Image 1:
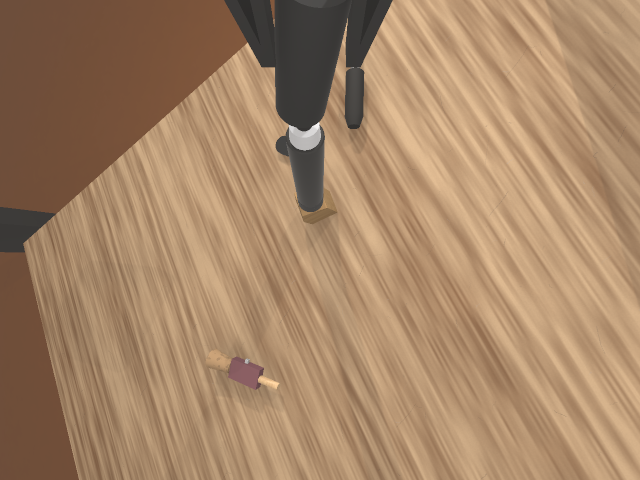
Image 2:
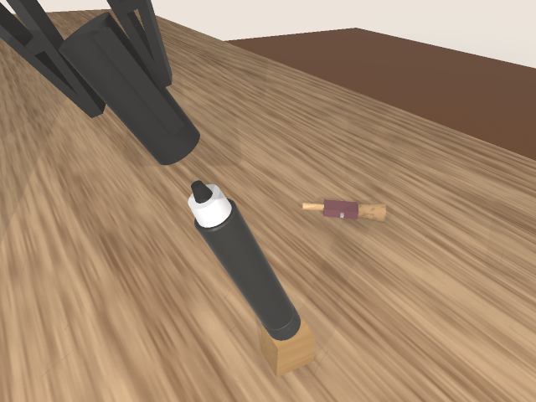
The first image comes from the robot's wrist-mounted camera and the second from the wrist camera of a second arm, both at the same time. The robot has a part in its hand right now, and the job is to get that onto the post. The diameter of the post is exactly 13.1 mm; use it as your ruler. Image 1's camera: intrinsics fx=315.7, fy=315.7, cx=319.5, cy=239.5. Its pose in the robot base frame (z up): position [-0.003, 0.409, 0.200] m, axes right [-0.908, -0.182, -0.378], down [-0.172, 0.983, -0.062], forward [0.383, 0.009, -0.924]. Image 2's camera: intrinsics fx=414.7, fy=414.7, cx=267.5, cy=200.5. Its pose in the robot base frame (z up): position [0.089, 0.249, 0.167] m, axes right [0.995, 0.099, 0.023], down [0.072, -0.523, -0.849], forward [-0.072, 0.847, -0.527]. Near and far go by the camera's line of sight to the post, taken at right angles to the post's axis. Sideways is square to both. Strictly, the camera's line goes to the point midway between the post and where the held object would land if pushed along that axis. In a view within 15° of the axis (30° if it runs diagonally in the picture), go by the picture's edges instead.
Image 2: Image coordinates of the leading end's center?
[179, 147]

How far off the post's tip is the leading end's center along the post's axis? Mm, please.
12 mm

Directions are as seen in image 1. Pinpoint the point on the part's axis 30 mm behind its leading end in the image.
[309, 26]

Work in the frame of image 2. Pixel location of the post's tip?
[196, 184]

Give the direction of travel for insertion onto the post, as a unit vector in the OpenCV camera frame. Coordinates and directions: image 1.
[0.00, 0.21, 0.98]

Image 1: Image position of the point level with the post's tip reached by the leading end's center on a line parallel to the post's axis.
[302, 127]

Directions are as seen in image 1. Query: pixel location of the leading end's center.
[300, 105]

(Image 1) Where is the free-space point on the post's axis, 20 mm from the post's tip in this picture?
[299, 75]

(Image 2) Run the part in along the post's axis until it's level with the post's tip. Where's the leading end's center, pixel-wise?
[196, 175]

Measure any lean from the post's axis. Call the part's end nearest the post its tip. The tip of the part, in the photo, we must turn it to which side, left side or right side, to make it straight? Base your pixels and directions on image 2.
left

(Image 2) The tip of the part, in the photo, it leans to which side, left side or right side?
right

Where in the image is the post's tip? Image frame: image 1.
[303, 114]

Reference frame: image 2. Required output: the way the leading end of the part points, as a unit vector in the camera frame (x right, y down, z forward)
[0.45, 0.64, 0.62]

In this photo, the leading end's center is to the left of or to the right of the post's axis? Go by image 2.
right

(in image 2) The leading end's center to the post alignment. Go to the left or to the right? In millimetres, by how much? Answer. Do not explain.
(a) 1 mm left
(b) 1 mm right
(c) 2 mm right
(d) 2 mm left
d

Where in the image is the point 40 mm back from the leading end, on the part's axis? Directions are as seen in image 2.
[89, 37]

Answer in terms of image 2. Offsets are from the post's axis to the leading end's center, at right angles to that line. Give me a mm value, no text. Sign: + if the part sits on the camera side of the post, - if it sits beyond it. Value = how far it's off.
-5

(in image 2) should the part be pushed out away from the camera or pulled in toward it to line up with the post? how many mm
pulled in toward the camera, 5 mm

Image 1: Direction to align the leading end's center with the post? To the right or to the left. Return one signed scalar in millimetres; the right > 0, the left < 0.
1

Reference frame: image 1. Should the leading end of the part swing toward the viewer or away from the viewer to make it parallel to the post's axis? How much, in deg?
toward, 1 degree
